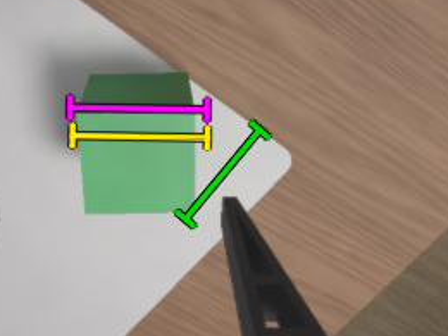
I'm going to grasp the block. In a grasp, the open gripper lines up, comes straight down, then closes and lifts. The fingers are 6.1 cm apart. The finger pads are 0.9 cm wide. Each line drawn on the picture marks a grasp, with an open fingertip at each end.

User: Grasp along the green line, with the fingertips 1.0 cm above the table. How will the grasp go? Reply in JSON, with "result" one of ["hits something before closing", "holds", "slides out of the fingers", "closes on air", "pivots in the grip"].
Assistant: {"result": "closes on air"}
